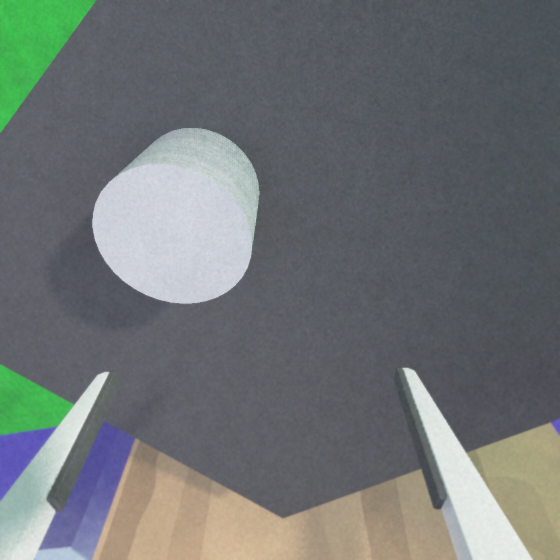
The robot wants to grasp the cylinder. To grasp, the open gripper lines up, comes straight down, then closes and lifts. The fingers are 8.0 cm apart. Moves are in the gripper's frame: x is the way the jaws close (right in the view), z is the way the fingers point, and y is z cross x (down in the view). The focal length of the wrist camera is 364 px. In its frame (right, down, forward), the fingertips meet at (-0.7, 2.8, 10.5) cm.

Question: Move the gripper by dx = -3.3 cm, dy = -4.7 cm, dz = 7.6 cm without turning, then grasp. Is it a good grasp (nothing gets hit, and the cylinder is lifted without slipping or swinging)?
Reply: No

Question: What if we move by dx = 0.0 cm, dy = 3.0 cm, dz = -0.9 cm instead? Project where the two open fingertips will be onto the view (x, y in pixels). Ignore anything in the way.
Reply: (134, 460) and (387, 458)

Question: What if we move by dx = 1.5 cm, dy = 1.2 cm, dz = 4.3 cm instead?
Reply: (203, 312) and (401, 308)

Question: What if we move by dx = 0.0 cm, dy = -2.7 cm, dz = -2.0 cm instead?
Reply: (43, 366) and (441, 361)

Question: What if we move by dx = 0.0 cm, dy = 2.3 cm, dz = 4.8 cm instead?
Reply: (174, 326) and (358, 323)

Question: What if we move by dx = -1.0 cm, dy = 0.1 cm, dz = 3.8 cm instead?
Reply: (131, 298) and (342, 295)

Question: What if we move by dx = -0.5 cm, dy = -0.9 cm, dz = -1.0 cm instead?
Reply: (73, 382) and (387, 378)

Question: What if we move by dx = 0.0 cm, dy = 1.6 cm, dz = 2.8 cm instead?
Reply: (158, 347) and (369, 344)

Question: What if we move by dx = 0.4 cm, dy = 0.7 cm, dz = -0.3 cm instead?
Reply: (134, 401) and (406, 398)
